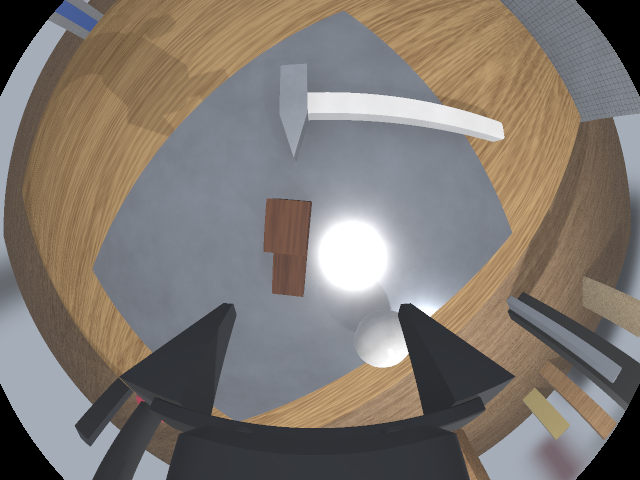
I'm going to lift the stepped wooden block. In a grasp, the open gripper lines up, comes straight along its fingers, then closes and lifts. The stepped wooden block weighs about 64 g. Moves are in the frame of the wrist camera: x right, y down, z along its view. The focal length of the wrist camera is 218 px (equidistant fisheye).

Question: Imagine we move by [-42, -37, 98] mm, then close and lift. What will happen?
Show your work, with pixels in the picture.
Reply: Open fingertips: [232, 236] and [317, 236]
Their height above the table: 21 mm
Way in: clear.
The fingers overlap it by 39 mm from their tips.
Width at the pads: 31 mm
Once gripped, the pads press on it head-on.
Weight: about 64 g
Center of mass: [290, 237]
The pads can hold that.
Answer: It's held firmly, and lifts cleanly.
